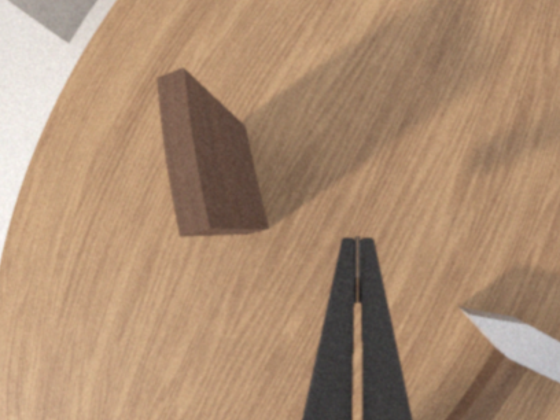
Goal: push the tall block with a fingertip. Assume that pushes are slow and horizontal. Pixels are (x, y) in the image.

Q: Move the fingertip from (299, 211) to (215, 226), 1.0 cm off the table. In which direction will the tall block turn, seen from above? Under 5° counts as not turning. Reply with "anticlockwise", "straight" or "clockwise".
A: clockwise
